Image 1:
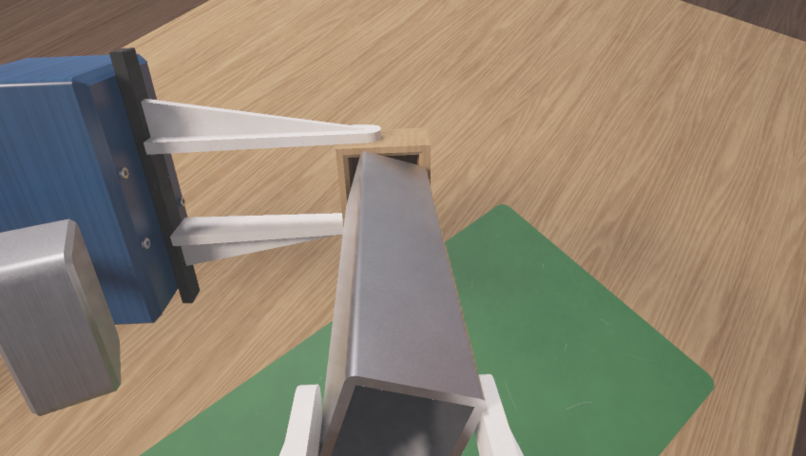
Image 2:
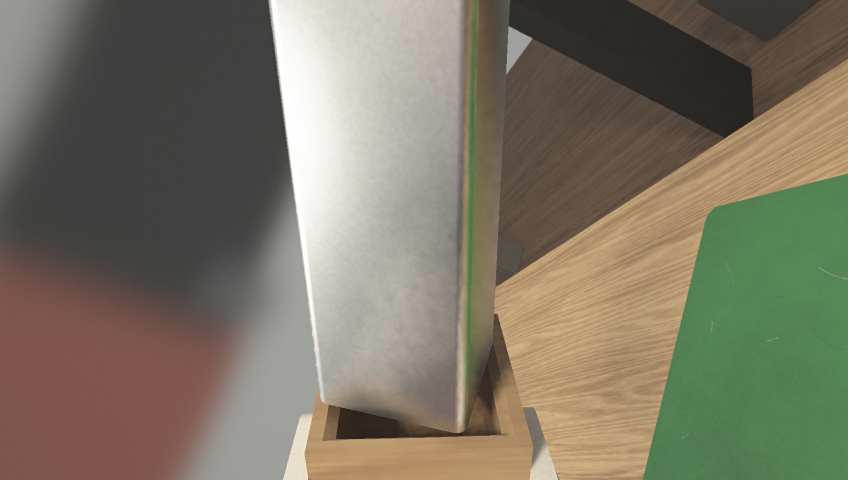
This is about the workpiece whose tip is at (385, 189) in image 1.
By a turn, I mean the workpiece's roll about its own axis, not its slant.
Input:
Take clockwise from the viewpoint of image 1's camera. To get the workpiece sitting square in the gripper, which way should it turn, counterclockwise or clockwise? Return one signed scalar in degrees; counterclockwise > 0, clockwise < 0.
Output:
19
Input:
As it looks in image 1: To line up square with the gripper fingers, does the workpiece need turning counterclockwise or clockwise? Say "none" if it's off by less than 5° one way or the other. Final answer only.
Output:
Counterclockwise
